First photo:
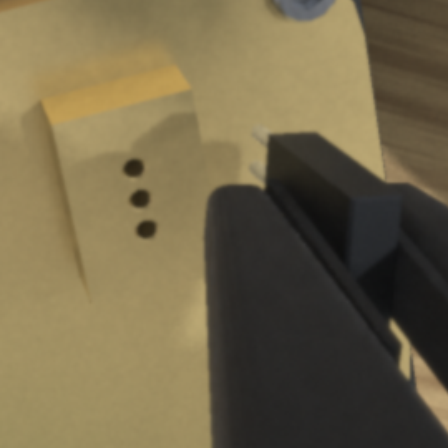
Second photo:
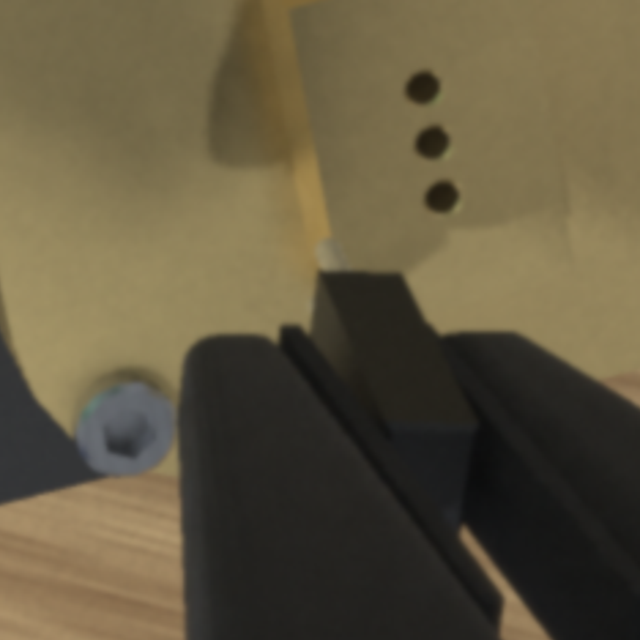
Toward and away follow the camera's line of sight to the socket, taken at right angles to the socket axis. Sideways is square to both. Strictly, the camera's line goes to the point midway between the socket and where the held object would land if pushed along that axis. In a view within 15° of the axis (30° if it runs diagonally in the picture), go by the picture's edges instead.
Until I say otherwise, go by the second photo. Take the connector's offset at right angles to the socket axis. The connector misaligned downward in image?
Yes

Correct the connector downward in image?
No

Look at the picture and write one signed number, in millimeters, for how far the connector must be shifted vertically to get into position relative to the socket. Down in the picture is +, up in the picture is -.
-6.9 mm

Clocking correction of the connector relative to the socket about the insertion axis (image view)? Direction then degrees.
CCW 15 deg

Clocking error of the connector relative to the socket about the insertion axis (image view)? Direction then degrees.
CW 15 deg

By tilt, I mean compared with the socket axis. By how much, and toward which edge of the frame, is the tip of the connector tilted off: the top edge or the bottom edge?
6° toward the top edge

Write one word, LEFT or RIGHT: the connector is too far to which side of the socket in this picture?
LEFT

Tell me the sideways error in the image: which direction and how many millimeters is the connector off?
Left, 8.6 mm

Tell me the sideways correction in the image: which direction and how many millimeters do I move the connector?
Right, 8.6 mm

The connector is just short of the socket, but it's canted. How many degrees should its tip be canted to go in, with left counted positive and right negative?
+5°
